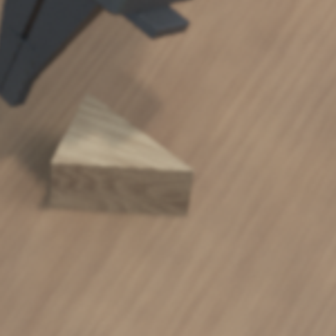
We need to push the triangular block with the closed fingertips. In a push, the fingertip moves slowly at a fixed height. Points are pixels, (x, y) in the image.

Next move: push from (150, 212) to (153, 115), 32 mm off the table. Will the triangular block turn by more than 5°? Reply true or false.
true
